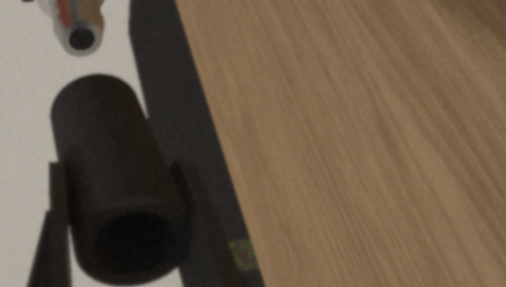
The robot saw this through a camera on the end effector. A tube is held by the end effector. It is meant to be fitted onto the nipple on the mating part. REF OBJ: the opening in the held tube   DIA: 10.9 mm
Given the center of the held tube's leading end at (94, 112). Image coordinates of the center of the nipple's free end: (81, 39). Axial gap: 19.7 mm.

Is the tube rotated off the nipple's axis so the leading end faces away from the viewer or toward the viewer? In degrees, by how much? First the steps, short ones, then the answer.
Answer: If it were straight, the tube would be seen about 39° from end-on
It's seen about 33° from end-on
Its back end leans 39 - 33 = 6° toward the viewer, so its leading end points away from the viewer
So: 6° away
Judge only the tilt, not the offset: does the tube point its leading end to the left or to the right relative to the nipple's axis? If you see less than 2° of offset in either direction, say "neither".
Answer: Left
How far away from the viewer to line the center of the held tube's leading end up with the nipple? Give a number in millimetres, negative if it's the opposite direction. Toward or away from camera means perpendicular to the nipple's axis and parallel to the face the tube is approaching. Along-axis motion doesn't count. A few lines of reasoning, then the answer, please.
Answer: Leading end at (94, 112), nipple at (81, 39)
Gap along the axis ≈ 19.7 mm
Pushed straight on, it lands at (81, 51)
Its miss has a component of 11.3 px away from the viewer
Scale that way ≈ 4.32 px/mm
Offset = 11.3 / 4.32 = 2.6 mm
So: -2.6
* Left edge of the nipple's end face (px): (61, 44)
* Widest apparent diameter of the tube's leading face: 90 px
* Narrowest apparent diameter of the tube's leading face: 75 px
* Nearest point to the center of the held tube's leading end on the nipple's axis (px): (95, 99)
